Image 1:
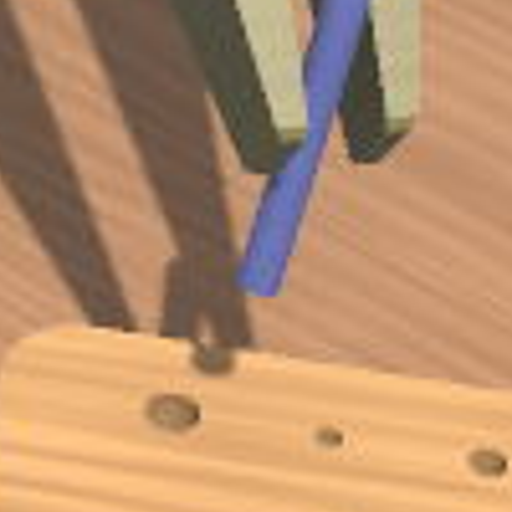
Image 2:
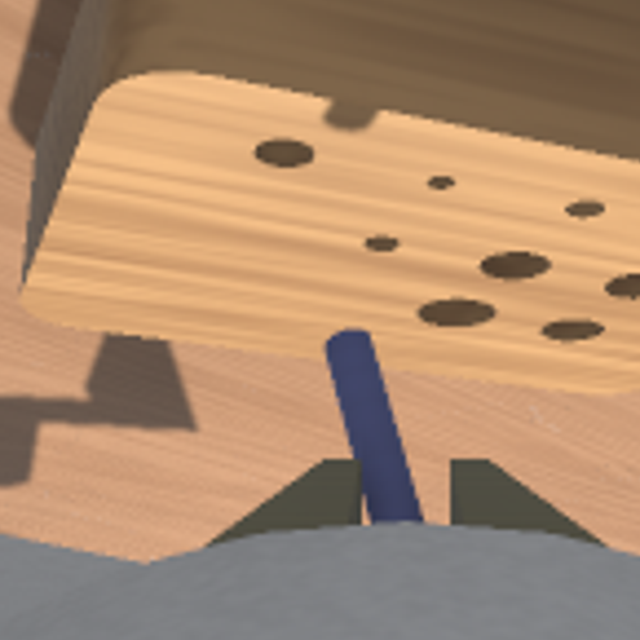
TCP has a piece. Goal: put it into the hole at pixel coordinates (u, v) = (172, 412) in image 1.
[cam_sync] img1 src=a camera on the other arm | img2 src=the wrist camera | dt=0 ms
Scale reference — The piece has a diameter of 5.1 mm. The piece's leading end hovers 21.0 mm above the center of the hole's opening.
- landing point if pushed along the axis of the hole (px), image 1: [235, 419]
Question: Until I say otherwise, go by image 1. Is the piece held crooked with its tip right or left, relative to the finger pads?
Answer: left
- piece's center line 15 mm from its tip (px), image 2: [381, 464]
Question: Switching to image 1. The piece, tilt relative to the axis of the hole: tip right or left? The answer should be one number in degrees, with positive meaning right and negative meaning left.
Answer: -8
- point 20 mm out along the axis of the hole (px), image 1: [190, 286]
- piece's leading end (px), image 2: [347, 343]
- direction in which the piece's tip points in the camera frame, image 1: [-0.22, 0.90, 0.38]
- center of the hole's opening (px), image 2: [284, 153]
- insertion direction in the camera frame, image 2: [0.00, -0.94, 0.35]
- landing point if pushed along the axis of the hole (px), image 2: [350, 163]
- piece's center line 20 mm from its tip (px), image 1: [307, 126]
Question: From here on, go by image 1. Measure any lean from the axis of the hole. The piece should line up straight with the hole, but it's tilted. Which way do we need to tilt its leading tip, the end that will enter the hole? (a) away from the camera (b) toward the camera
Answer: a
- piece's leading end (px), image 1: [256, 286]
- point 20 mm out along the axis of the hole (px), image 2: [278, 326]
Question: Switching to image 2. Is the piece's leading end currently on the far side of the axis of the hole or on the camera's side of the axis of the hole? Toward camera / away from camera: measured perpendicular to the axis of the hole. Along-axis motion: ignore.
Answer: far side
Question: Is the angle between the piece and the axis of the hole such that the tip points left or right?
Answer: left
